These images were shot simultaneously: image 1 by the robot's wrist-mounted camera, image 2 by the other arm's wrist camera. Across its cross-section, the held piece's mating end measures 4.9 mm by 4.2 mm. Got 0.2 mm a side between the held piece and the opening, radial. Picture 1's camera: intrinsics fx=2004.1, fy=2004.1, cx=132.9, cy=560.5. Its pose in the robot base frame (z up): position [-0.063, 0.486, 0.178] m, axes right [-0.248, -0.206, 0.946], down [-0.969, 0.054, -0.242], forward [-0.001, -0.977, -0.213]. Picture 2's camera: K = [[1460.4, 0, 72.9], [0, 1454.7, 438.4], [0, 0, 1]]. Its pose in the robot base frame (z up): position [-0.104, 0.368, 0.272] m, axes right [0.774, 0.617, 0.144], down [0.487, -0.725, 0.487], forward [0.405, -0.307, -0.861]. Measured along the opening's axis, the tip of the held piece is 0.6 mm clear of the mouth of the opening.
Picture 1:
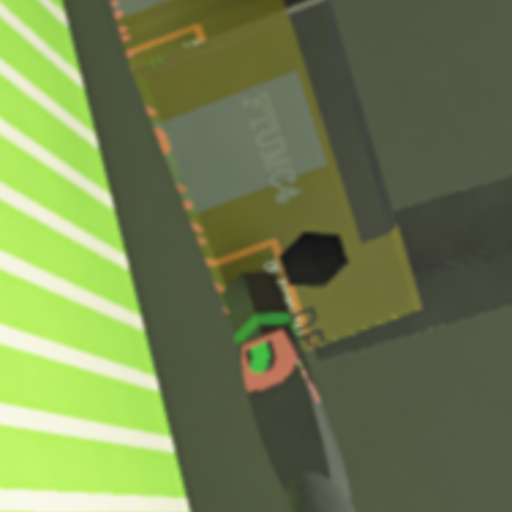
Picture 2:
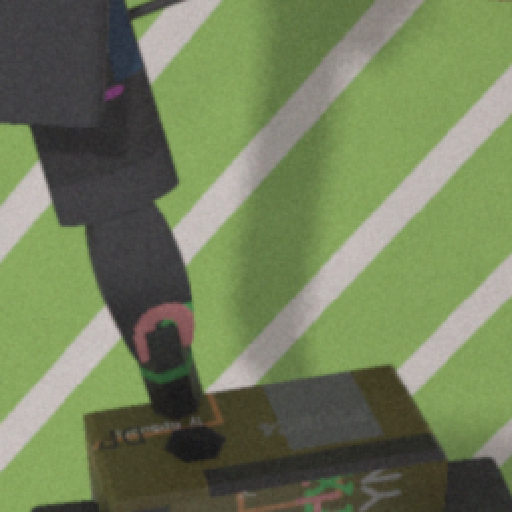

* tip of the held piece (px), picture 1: (252, 290)
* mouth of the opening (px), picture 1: (313, 259)
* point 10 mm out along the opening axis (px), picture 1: (344, 340)
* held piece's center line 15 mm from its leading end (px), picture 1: (300, 443)
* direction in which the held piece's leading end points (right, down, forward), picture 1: [-0.19, -0.80, 0.57]
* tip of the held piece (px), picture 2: (179, 404)
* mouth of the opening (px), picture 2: (194, 443)
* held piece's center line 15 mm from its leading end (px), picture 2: (137, 266)
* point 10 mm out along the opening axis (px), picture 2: (190, 348)
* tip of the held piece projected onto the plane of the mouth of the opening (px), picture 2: (179, 409)
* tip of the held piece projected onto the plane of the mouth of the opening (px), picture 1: (250, 286)
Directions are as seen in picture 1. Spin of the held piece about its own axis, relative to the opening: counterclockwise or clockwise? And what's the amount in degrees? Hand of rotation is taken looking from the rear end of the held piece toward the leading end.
5 degrees counterclockwise
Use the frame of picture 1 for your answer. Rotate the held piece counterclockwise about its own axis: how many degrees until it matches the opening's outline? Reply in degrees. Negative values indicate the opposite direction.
-5
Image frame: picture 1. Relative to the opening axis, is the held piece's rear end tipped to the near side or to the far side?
far side
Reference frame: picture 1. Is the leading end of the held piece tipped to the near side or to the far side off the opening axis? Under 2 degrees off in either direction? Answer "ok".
near side
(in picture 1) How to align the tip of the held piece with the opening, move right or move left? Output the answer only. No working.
right
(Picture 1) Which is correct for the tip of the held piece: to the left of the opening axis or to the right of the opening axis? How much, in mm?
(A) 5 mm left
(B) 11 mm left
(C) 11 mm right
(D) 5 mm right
A
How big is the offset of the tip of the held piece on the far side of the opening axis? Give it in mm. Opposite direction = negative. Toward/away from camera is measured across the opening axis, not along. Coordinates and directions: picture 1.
0
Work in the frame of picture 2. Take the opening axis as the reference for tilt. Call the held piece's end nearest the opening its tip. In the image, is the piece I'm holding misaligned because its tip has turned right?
Yes
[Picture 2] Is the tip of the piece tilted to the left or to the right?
The tip is tilted to the right.
